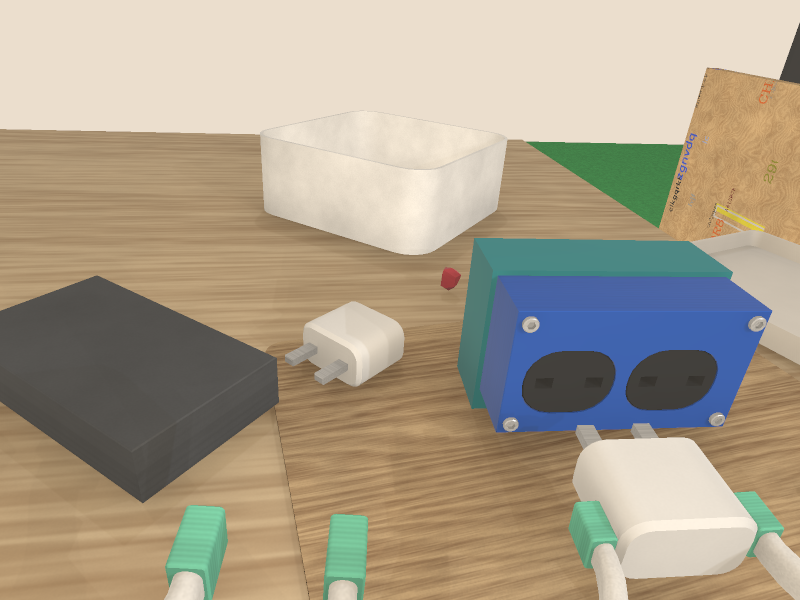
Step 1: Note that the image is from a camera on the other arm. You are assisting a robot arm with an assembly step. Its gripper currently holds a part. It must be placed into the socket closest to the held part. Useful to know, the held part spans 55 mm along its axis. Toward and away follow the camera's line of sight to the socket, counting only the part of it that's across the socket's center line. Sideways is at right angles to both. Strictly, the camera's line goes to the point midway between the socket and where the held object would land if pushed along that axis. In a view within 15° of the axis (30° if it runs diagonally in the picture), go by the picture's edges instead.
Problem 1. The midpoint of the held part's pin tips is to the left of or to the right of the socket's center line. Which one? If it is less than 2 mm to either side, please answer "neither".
Right
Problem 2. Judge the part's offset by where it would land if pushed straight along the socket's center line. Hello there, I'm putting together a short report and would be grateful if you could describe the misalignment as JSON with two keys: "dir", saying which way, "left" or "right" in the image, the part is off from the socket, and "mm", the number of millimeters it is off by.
{"dir": "right", "mm": 5.1}
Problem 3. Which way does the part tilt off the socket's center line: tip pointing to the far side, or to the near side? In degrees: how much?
0°
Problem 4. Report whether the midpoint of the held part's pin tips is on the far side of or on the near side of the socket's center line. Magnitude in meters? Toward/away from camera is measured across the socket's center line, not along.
0.0039 m to the far side
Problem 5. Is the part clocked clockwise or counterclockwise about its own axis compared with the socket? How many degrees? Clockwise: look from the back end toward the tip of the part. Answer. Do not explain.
1° counterclockwise
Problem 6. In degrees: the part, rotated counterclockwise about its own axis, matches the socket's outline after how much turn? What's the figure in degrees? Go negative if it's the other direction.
-1
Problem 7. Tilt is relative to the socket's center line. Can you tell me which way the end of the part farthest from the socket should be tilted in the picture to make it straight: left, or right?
Right
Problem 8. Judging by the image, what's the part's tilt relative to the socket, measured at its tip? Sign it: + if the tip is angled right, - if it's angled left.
2°
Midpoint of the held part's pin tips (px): [611, 427]
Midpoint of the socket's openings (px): [568, 383]
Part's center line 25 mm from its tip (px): [641, 477]
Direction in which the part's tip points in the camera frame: [-0.08, -0.50, 0.86]
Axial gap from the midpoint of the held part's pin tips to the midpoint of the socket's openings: 0.0279 m
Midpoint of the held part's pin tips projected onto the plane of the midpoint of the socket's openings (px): [583, 383]
